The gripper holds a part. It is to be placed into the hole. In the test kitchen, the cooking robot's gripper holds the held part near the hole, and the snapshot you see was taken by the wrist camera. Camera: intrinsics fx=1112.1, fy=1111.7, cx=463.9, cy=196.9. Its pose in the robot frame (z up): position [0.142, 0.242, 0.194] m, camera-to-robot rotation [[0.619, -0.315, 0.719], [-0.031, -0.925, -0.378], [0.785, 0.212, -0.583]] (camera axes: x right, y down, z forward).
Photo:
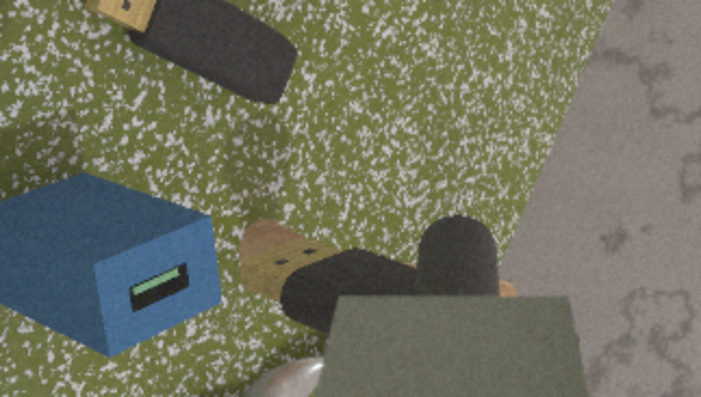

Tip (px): x=272, y=261
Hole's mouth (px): x=159, y=287
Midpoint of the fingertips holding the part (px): x=457, y=320
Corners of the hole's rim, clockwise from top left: x=128, y=287, x=186, y=261, x=189, y=286, x=132, y=313
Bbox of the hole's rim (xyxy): [128, 261, 189, 313]
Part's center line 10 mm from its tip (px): x=315, y=278
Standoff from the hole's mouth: 35.4 mm
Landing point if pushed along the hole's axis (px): x=129, y=210
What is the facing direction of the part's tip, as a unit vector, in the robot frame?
[0.07, -0.02, -1.00]
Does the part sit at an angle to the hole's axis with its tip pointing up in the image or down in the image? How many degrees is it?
1 degree up
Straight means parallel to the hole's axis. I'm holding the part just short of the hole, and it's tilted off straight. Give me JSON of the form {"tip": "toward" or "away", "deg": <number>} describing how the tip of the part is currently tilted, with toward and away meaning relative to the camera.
{"tip": "away", "deg": 4}
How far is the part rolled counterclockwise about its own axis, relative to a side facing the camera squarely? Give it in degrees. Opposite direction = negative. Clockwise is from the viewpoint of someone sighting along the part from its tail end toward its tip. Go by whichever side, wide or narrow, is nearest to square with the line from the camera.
34
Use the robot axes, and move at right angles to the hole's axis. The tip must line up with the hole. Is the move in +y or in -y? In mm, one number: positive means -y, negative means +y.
16.1
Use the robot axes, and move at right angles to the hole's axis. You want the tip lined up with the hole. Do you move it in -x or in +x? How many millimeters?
3.6 mm +x
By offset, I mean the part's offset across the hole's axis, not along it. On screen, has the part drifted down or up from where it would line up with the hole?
Up
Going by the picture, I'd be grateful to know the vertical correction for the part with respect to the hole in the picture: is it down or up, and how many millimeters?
Down, 10.5 mm
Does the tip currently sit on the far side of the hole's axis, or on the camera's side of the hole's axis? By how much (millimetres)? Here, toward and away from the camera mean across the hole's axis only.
12.8 mm to the camera's side
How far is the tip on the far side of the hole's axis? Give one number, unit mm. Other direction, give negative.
-12.8
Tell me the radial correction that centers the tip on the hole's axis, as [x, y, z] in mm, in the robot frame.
[3.6, -16.1, 0.0]
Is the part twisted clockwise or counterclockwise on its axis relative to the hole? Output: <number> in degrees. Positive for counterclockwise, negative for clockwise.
-3
